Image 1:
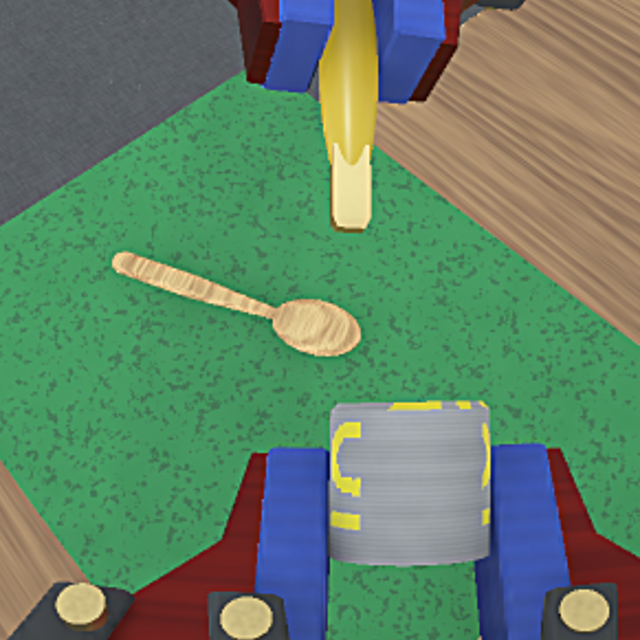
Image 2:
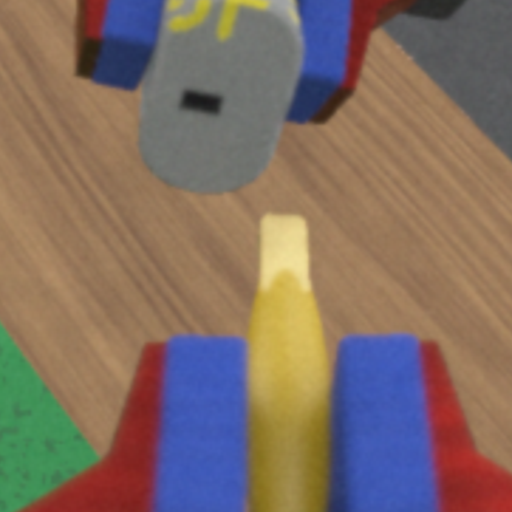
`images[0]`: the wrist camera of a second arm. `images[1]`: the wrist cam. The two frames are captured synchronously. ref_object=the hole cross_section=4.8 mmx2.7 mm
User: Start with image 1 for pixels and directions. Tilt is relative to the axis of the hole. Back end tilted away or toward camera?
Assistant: away
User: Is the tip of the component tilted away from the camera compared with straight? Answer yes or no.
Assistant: no
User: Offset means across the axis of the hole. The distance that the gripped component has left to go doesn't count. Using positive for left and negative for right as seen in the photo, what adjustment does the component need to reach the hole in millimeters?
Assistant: -8.4 mm
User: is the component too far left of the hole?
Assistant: yes
